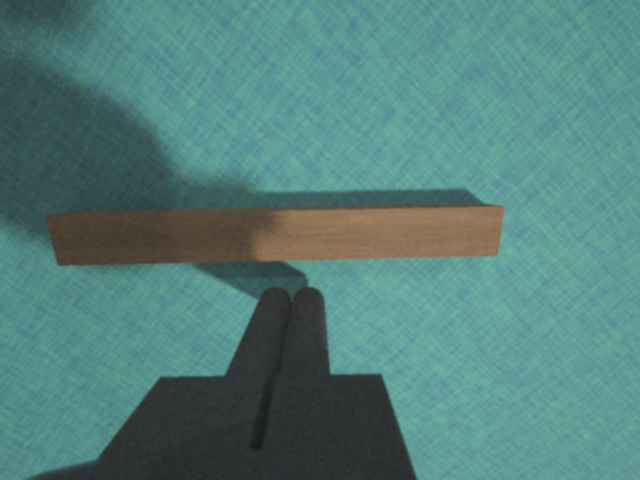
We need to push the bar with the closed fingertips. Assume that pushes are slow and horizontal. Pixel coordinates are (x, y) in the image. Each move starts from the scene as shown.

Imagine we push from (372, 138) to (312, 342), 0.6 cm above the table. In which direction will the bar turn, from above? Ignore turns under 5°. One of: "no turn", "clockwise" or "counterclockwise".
clockwise

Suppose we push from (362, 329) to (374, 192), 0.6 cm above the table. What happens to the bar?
It slides, and turns counterclockwise by about 20° (seen from above).

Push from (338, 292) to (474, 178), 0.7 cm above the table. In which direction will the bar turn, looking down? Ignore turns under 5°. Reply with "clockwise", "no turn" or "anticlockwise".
anticlockwise

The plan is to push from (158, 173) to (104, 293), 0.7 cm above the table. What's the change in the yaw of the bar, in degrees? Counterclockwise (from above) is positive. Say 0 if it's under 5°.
21
